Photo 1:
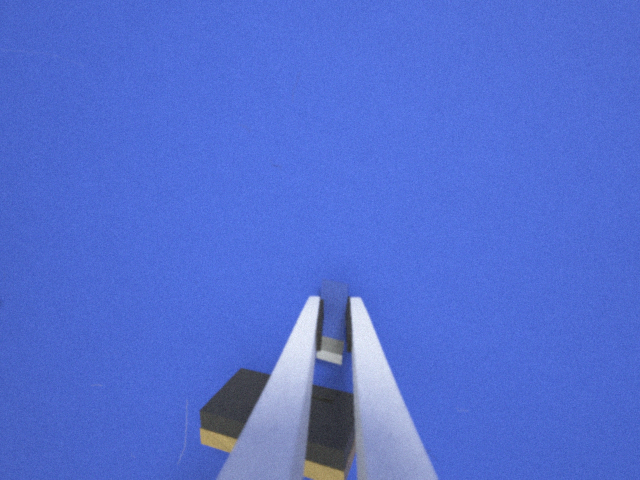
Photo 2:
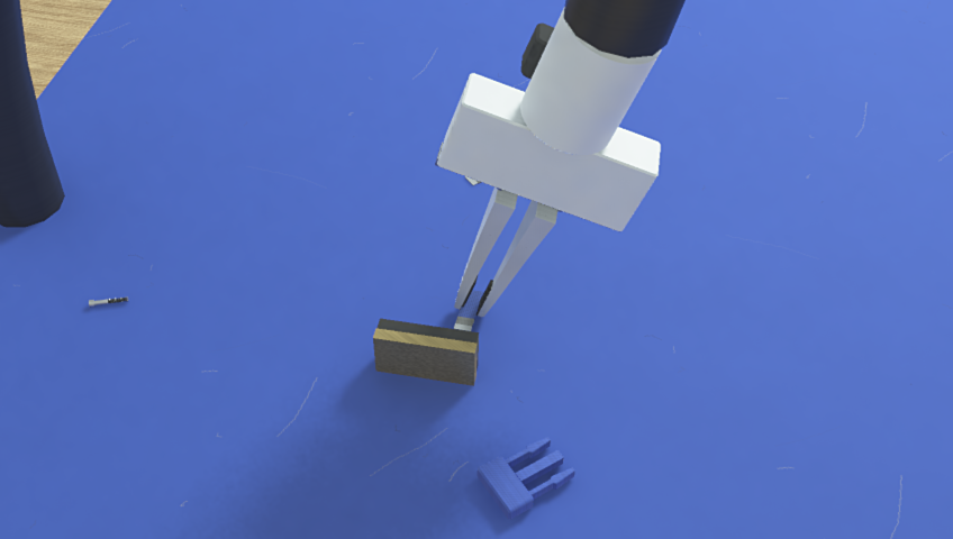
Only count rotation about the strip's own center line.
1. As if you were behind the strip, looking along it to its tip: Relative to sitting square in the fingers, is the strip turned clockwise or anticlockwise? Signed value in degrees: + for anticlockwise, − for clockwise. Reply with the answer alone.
-19

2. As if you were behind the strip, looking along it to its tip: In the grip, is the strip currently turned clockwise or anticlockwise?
Clockwise
